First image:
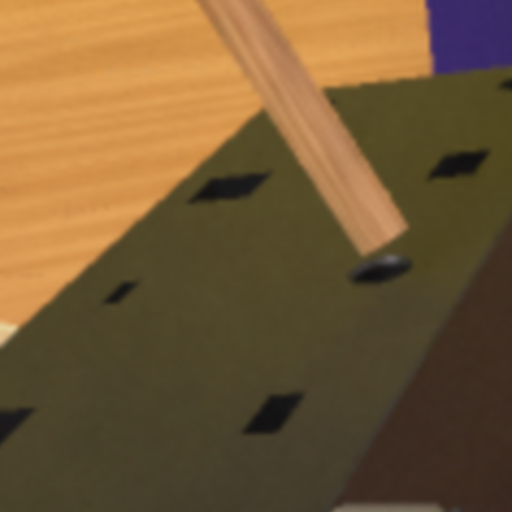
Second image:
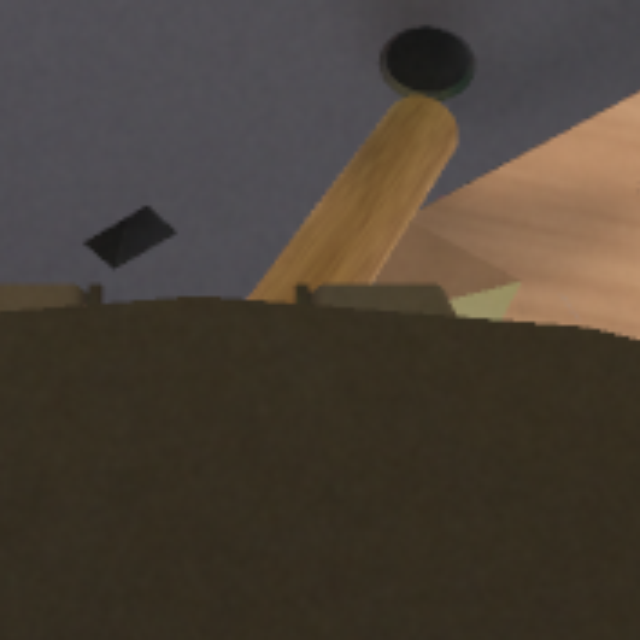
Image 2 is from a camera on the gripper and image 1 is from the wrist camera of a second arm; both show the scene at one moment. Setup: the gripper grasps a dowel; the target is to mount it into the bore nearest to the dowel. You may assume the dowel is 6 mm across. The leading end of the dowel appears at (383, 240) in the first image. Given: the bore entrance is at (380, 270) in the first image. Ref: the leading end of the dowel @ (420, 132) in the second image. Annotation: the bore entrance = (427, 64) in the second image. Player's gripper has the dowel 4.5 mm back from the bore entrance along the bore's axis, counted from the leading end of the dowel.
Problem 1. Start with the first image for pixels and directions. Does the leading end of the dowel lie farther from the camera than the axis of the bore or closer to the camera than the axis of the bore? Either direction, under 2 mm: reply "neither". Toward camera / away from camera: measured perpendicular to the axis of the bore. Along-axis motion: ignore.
closer

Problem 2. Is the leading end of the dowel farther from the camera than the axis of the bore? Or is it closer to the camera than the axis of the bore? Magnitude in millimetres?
2.9 mm closer

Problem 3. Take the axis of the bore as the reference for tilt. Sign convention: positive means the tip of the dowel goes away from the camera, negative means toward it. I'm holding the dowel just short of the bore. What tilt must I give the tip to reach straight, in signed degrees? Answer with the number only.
12.4

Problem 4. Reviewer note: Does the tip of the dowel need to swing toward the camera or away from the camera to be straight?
The tip needs to swing 12.4° away from the camera.

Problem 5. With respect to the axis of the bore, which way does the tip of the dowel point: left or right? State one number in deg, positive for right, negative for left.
18.4

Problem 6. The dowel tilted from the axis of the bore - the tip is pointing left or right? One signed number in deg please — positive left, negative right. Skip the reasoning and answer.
-18.4

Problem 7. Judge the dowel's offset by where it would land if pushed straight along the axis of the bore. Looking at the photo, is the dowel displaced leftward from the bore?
No

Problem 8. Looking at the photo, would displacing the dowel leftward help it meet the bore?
Yes

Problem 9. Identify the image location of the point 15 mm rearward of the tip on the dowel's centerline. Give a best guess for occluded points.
(308, 123)

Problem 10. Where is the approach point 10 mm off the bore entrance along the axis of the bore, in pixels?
(359, 188)

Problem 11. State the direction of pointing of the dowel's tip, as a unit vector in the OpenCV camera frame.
[0.51, 0.83, 0.24]

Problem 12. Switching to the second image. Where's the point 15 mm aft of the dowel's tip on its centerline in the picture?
(371, 203)

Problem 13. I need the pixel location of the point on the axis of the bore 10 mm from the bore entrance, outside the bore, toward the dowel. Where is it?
(420, 147)

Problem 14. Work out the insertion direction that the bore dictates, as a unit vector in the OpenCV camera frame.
[0.14, -0.63, 0.77]

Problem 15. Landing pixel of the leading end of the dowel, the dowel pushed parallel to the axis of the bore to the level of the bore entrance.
(423, 95)

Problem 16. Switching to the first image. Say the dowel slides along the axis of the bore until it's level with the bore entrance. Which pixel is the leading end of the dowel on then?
(393, 277)
